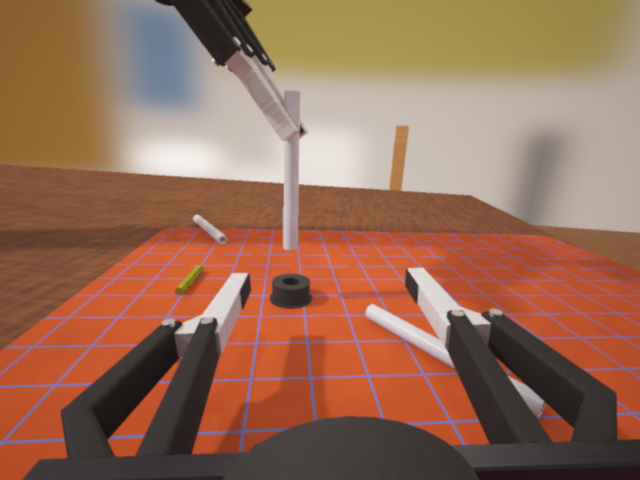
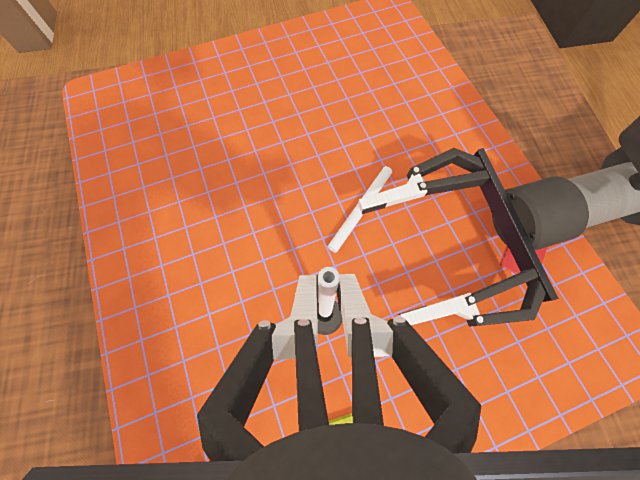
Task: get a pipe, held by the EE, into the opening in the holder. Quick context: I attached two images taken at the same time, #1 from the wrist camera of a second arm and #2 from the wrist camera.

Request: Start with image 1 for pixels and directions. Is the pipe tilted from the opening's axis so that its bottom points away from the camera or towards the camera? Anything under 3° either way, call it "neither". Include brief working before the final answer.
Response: If it were straight, the pipe would be seen about 71° from end-on
It's seen about 71° from end-on
Its upper end leans 71 - 71 = 0°
Answer: neither
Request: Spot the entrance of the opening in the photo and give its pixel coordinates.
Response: (291, 281)
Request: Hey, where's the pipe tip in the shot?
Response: (290, 247)
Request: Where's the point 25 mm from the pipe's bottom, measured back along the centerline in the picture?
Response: (290, 213)
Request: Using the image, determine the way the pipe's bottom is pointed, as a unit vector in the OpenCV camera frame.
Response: [-0.04, 0.96, 0.29]
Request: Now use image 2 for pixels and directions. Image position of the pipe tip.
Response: (325, 310)
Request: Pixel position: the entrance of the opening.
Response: (324, 313)
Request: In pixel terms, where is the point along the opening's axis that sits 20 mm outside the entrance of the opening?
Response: (325, 309)
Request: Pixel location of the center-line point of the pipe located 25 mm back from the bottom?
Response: (325, 304)
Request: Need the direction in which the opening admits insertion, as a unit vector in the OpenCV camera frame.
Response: [0.00, 0.36, 0.93]
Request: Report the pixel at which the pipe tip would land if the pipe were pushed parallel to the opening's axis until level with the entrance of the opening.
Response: (324, 315)
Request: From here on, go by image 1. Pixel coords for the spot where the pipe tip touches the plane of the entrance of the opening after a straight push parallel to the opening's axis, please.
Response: (289, 280)
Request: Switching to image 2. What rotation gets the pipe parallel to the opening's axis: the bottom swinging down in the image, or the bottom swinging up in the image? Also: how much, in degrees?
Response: 1° down
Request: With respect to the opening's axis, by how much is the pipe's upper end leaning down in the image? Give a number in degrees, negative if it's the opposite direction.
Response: 1
